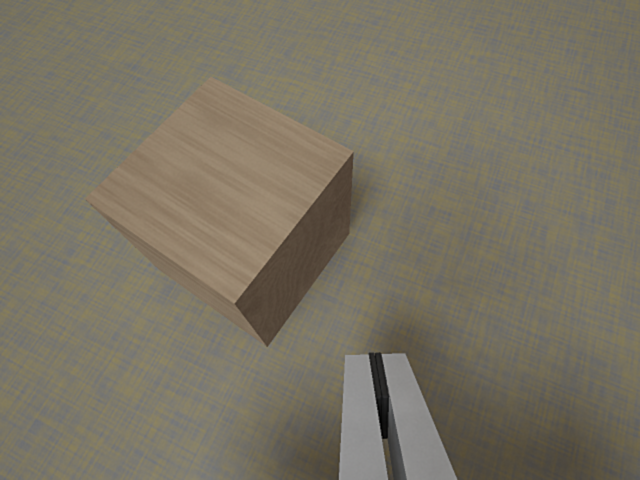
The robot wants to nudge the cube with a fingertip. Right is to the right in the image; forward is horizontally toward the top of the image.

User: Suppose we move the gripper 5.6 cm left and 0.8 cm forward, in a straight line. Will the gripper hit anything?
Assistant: No.
